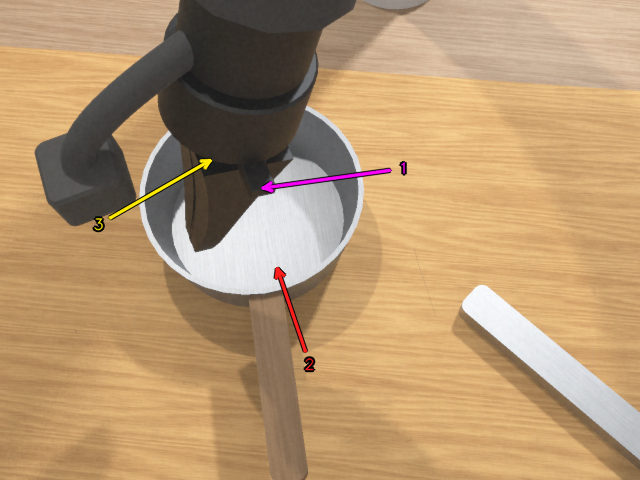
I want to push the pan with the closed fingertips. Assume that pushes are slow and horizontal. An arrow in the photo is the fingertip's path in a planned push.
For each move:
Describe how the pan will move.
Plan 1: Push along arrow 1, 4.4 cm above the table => It slides, and turns counterclockwise by about 15° (seen from above).
